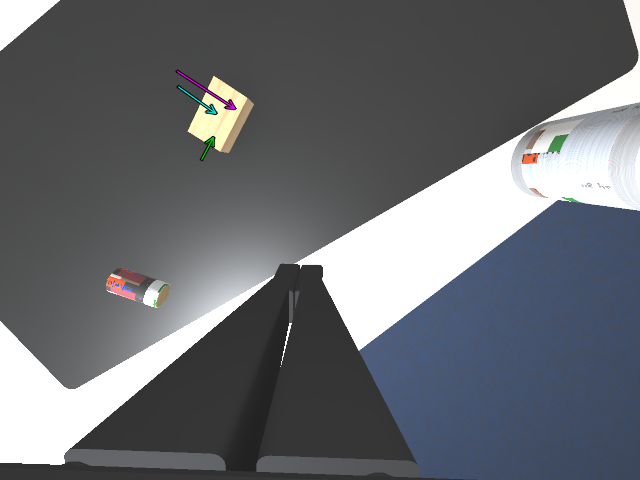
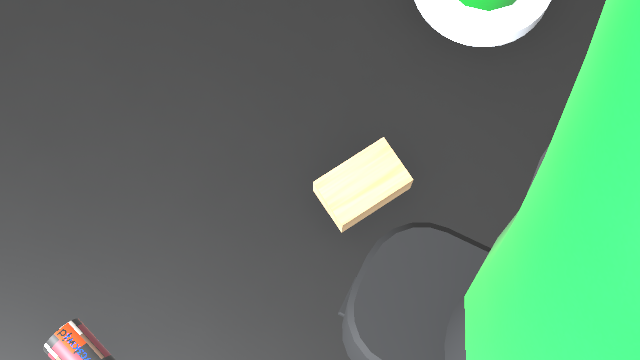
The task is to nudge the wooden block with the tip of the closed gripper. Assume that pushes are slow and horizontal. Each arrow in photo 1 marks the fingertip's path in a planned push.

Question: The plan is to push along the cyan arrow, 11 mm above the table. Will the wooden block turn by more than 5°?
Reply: No
